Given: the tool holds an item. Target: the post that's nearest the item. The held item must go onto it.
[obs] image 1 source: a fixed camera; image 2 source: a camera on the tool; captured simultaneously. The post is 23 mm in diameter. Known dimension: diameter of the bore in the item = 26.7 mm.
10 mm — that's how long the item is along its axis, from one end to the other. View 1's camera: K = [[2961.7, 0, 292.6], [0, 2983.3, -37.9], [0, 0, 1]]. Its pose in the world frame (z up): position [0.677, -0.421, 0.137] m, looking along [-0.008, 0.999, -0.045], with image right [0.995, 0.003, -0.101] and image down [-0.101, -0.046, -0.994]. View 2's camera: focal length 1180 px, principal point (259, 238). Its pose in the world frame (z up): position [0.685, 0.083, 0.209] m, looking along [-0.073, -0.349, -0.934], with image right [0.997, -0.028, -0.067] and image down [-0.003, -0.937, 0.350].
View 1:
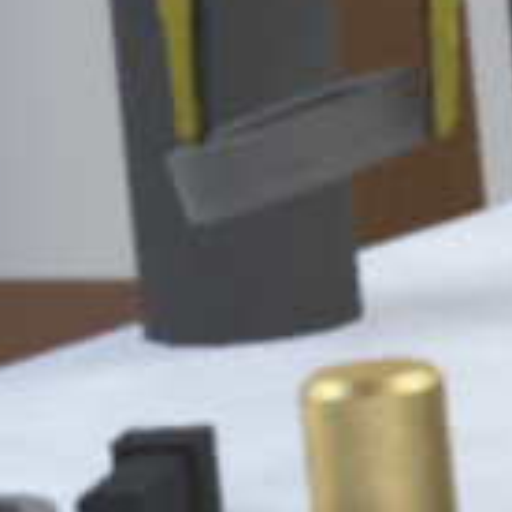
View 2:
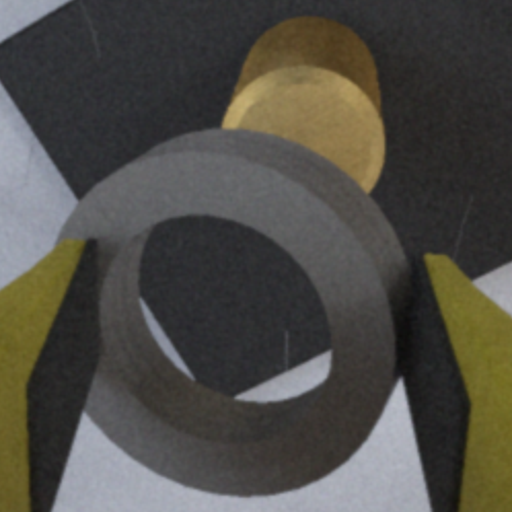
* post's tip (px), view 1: (369, 369)
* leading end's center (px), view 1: (313, 175)
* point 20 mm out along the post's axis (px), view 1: (357, 241)
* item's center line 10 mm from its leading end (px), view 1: (290, 113)
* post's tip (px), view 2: (301, 151)
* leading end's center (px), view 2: (244, 297)
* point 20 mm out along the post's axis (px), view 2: (295, 197)
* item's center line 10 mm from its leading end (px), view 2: (213, 331)
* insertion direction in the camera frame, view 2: [0.07, -0.35, 0.93]
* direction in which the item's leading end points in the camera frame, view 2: [0.32, -0.32, 0.89]
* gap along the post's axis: 32 mm
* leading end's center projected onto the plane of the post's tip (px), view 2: (261, 207)
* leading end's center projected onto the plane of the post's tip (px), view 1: (334, 383)
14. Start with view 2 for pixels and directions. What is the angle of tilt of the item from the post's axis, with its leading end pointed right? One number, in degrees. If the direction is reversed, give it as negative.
15
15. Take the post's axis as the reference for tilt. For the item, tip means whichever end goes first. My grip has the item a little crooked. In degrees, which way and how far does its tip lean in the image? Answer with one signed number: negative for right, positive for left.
-15°
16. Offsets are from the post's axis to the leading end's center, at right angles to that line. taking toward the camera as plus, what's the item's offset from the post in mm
-9 mm
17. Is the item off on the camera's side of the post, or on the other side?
the other side
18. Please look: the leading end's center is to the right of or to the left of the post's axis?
left
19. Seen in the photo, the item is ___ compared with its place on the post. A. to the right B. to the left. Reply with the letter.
B
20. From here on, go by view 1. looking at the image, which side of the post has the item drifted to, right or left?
left
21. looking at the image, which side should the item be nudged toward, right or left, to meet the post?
right
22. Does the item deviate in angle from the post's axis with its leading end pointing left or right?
right
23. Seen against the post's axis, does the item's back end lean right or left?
left
